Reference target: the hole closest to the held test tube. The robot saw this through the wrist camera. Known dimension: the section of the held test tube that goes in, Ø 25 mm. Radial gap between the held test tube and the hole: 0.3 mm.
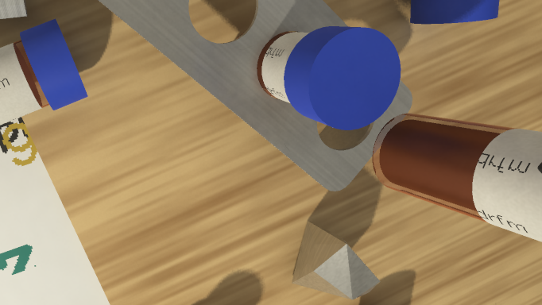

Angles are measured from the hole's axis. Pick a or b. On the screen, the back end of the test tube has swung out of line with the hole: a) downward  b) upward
b
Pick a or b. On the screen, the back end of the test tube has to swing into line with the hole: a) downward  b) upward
a
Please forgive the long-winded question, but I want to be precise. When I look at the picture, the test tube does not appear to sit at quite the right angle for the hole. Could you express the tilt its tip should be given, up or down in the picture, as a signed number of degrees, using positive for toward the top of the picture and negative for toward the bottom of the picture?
+6°
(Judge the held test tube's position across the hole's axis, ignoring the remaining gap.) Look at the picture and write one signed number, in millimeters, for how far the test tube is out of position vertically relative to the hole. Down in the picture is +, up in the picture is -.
+4.0 mm
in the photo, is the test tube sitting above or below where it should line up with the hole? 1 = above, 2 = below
2
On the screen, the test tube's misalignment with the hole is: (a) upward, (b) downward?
(b) downward
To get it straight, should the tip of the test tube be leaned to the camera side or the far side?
Lean it 3° to the far side.
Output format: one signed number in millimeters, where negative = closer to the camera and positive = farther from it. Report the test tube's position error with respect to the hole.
-2.3
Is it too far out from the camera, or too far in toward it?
Too far in toward the camera, 2.3 mm.
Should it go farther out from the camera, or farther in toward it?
Farther out from the camera, 2.3 mm.
